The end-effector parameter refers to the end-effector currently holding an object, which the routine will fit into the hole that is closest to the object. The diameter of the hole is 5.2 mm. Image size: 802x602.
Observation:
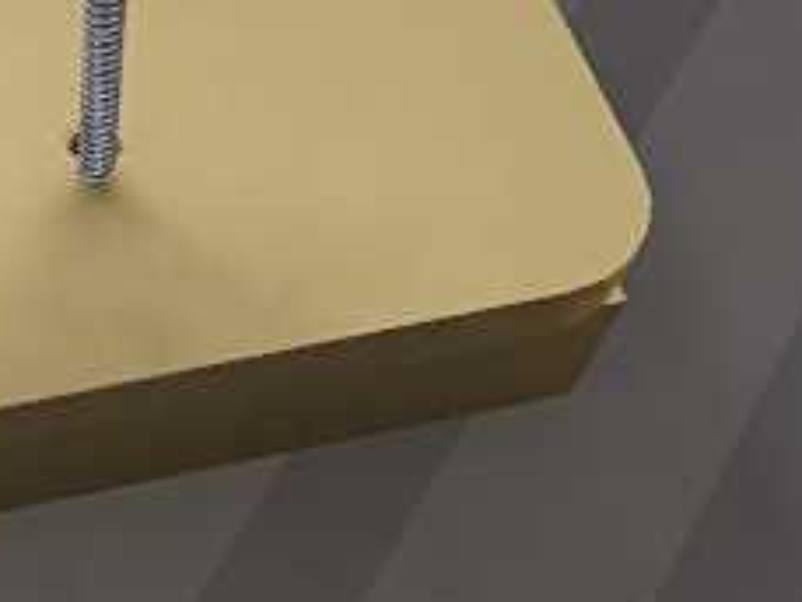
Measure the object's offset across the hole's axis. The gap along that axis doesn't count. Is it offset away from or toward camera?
Toward
